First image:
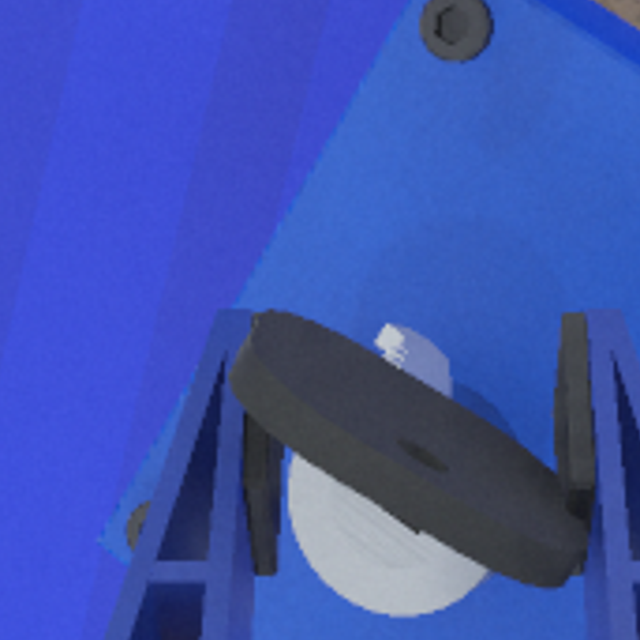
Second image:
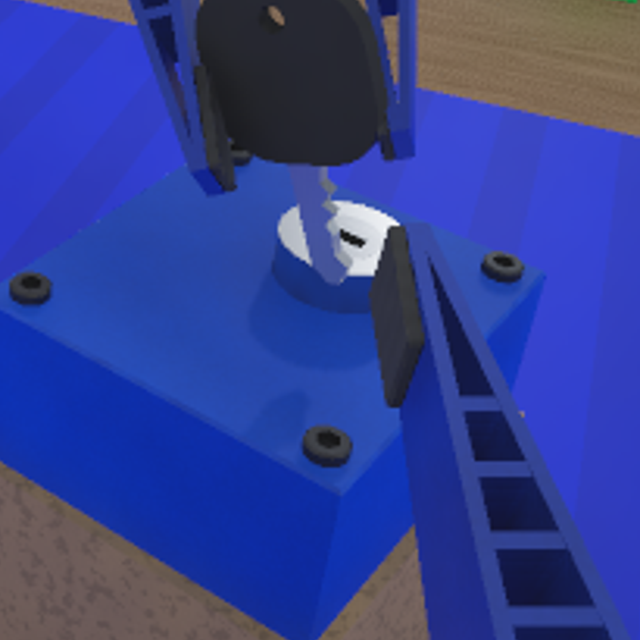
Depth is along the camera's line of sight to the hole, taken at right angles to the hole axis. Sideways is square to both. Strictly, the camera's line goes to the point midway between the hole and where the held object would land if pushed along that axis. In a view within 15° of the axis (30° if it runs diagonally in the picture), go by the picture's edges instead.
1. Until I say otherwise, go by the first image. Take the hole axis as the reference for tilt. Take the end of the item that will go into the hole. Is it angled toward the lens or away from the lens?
Away from the lens

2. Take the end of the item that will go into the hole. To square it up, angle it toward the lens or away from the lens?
Toward the lens

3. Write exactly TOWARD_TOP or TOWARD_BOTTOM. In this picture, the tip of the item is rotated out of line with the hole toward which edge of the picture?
TOWARD_TOP

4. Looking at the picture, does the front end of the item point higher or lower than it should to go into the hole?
higher

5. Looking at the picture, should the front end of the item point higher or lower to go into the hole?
lower

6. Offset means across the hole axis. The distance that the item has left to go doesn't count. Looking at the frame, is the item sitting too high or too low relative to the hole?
Too high

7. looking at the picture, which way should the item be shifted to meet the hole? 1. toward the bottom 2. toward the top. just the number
1

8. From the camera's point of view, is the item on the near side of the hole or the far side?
The near side.

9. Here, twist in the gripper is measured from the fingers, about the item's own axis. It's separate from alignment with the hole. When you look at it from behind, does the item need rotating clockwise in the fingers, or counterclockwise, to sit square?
counterclockwise

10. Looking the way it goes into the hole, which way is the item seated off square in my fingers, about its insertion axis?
Clockwise
